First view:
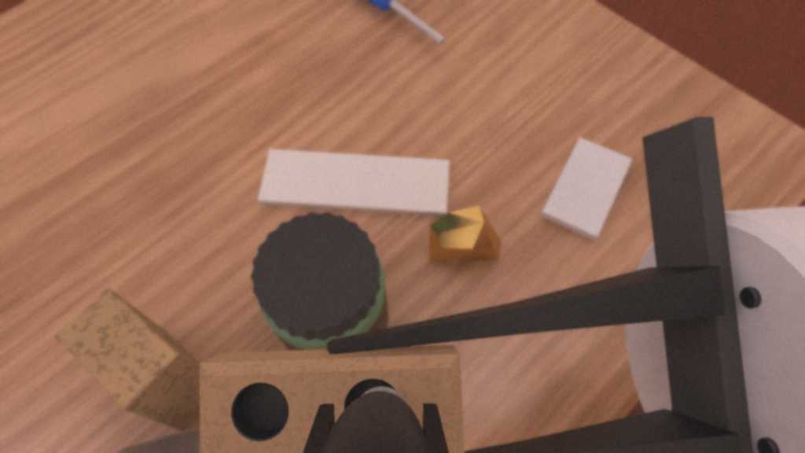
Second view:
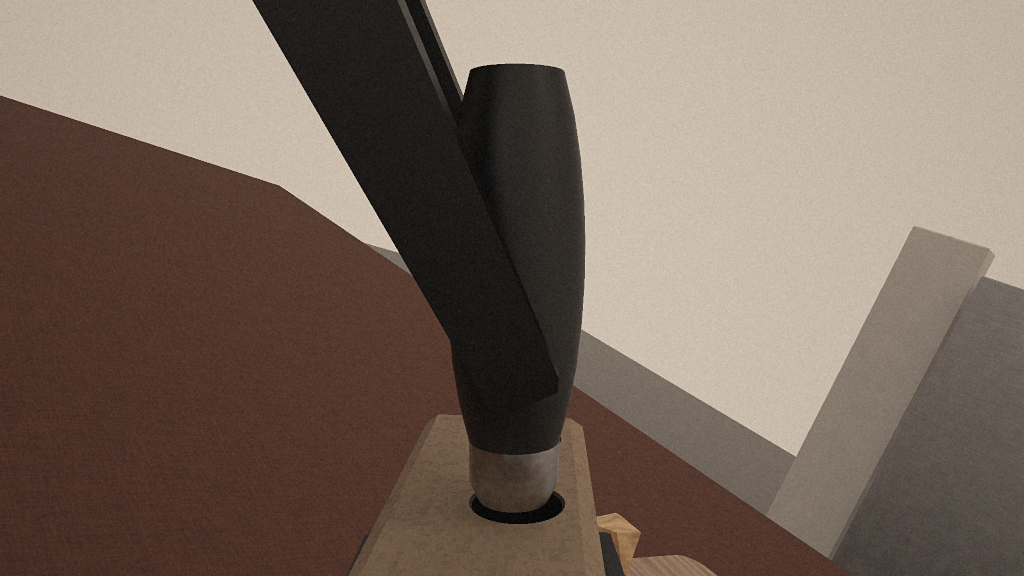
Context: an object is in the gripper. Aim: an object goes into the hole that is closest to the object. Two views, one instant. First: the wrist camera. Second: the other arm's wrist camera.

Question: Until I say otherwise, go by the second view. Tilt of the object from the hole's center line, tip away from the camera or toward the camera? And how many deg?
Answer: Toward, 0.3°
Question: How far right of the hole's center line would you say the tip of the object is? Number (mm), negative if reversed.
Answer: -0.4
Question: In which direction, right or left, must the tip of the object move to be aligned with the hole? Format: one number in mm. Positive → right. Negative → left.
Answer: 0.4
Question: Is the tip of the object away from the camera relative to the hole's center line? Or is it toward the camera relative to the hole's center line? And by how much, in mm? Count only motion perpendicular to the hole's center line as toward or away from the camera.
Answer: Toward, 1.8 mm
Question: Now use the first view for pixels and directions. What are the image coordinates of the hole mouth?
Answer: [372, 407]
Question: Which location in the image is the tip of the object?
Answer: [381, 411]
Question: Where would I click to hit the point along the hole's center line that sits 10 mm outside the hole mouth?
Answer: [370, 421]
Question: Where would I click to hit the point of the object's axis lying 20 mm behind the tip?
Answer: [377, 442]
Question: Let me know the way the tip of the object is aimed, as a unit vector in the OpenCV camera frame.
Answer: [0.00, 0.07, 1.00]
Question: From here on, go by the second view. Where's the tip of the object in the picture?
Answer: [513, 497]
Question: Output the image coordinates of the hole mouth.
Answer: [517, 502]
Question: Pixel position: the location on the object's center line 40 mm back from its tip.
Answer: [516, 140]
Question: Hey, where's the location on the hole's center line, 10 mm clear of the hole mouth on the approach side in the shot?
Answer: [518, 419]
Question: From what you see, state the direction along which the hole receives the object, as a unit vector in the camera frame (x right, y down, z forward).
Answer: [-0.01, 0.99, 0.13]
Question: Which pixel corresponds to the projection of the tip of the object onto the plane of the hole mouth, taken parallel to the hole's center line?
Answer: [513, 508]
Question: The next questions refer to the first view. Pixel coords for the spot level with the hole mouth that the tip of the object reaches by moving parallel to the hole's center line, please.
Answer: [382, 409]
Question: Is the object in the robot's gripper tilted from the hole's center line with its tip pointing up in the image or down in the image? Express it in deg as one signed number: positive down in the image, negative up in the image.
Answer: -0.2
